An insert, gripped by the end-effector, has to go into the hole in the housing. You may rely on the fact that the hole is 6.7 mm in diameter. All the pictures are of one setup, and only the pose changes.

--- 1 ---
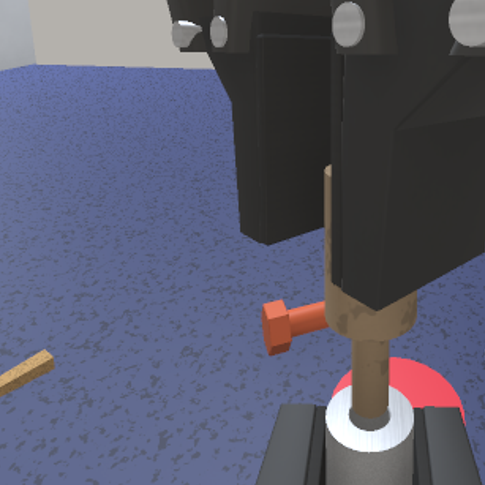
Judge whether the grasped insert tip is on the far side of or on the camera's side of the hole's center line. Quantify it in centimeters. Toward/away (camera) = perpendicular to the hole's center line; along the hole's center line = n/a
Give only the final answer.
0.00 cm
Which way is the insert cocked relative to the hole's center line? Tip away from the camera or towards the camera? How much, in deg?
0°
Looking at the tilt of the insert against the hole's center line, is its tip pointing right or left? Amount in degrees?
0°

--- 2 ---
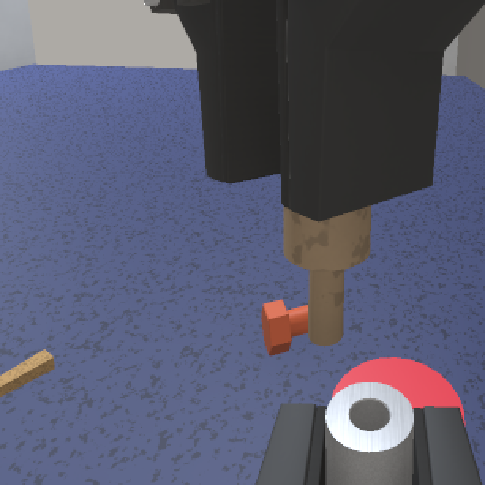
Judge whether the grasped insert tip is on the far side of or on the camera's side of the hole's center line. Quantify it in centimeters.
far side, 0.67 cm
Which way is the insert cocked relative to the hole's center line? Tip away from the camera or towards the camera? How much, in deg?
away, 1°
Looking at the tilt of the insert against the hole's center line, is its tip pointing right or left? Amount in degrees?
left, 1°

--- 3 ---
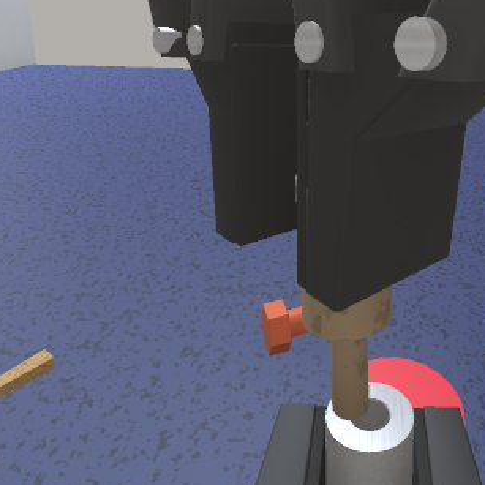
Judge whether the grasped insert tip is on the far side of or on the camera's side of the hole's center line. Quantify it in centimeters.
far side, 0.11 cm
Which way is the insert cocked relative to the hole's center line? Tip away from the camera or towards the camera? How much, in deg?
towards, 3°
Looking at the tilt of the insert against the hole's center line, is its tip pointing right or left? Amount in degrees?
right, 2°

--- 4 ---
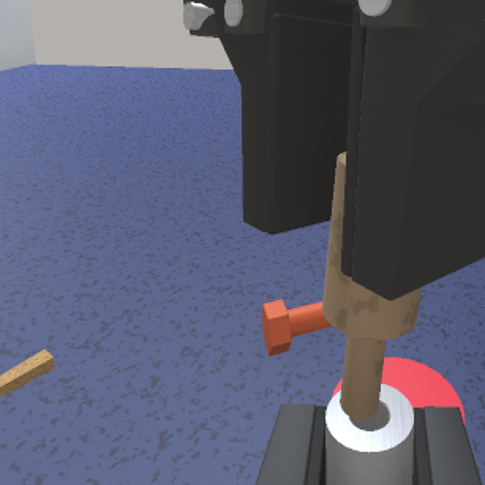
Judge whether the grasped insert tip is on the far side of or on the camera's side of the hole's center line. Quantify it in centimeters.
camera's side, 0.26 cm
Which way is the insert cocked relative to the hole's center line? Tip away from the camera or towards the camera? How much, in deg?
0°
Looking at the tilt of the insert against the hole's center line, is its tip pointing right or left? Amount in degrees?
left, 6°

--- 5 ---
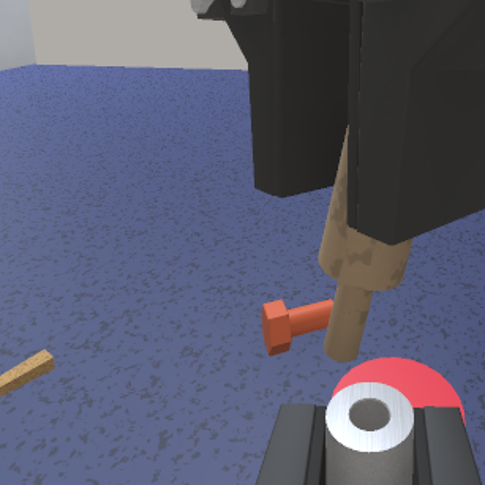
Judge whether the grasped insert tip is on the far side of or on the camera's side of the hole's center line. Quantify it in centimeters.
far side, 0.51 cm
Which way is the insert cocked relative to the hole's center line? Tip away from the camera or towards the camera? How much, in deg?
away, 2°
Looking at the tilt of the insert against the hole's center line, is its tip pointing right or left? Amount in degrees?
left, 12°

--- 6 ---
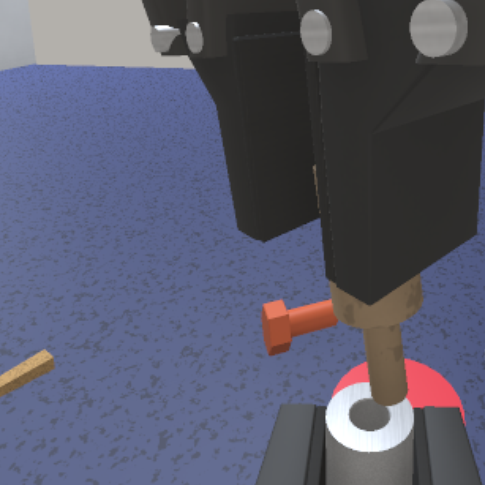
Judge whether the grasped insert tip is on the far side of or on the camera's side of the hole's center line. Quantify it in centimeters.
far side, 0.10 cm
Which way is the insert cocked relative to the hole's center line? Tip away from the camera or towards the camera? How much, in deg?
towards, 1°
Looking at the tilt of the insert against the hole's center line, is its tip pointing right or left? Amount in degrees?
right, 8°

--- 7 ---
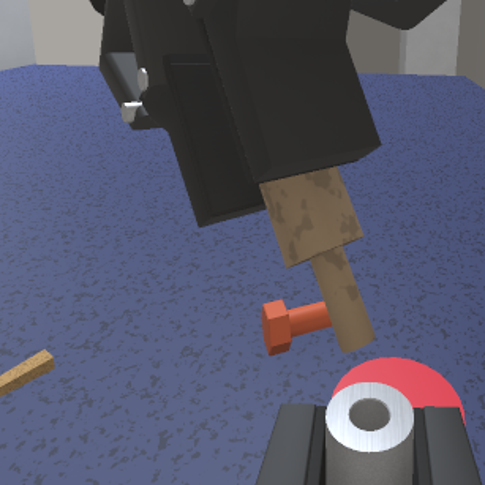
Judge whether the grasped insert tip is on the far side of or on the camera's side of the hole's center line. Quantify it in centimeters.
far side, 0.26 cm
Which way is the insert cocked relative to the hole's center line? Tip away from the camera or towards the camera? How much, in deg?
towards, 24°
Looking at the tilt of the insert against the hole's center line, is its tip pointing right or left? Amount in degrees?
right, 22°

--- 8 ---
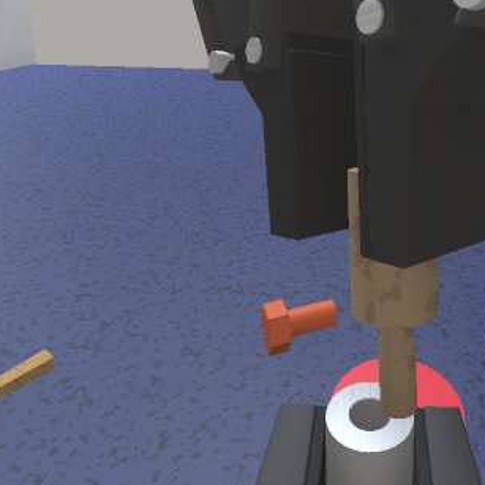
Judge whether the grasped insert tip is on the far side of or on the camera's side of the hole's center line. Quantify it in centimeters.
far side, 0.08 cm
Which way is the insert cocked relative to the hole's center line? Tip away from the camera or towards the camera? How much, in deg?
towards, 10°
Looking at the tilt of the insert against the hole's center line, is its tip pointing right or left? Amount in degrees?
right, 3°
